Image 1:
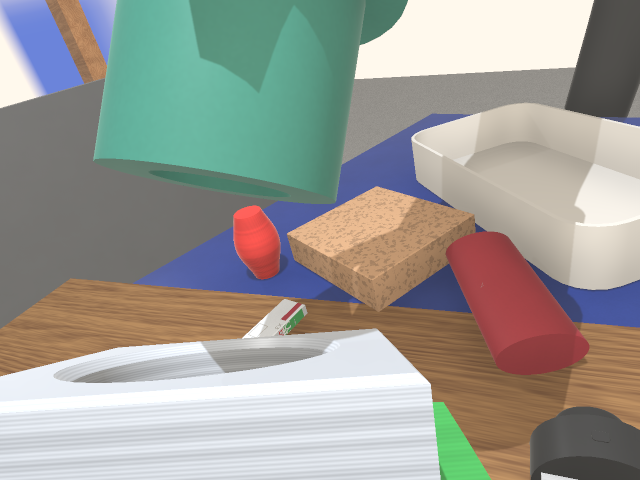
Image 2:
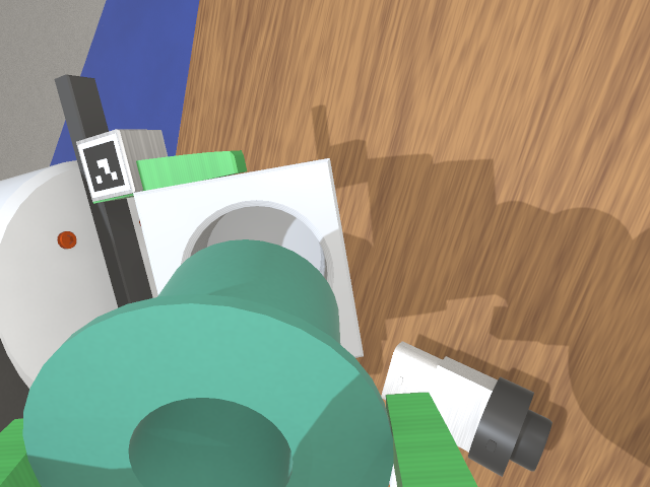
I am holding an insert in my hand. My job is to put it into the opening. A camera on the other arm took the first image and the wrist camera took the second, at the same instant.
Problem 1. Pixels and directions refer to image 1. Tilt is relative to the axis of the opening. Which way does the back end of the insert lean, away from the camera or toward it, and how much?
Toward the camera, 10 degrees.
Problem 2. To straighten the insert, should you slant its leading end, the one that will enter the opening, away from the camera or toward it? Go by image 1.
toward
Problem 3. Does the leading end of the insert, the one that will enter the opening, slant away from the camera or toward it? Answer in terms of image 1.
away
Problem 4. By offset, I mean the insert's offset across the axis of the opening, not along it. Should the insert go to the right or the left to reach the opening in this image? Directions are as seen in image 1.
The left
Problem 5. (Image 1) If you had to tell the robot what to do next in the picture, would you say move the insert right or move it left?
I'd say move it left.
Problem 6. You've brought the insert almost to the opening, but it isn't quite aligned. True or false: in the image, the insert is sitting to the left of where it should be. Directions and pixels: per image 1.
False
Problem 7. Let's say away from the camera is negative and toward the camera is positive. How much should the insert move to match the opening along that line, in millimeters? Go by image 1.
-1 mm
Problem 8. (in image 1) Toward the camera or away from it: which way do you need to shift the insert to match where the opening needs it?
Away
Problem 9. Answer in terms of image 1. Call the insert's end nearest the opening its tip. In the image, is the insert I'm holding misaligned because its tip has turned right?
No
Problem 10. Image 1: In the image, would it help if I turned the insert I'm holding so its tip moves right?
Yes
